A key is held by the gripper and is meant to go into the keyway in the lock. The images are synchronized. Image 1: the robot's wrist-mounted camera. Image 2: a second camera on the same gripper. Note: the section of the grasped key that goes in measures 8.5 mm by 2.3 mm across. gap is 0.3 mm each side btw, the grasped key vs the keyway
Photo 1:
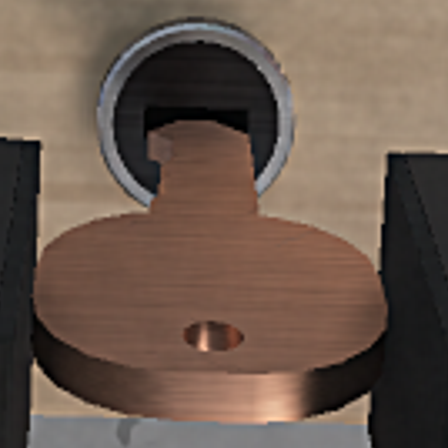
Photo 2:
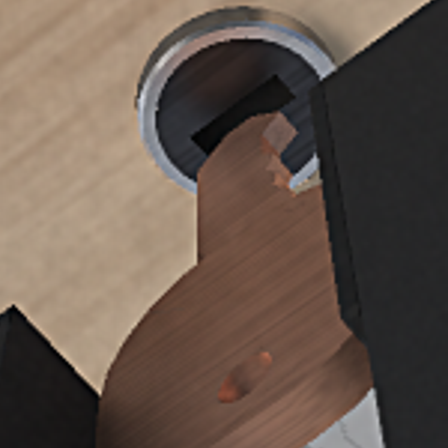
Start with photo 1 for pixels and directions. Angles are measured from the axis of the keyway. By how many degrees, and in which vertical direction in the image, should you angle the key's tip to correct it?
7° down
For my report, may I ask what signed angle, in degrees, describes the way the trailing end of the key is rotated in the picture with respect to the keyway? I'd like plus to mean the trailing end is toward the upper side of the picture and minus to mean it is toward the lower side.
-7°
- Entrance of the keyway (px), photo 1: (196, 123)
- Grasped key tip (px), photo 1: (196, 132)
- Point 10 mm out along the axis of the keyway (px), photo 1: (200, 154)
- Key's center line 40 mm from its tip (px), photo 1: (212, 368)
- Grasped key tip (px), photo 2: (248, 136)
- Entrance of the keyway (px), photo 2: (242, 116)
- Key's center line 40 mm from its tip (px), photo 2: (262, 406)
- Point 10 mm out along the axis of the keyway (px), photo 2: (254, 178)
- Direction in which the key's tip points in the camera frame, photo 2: [0.00, -0.34, 0.94]
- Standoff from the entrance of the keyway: 3.3 mm
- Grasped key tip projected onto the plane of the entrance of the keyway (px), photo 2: (244, 116)
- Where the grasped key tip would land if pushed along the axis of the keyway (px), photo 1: (194, 123)
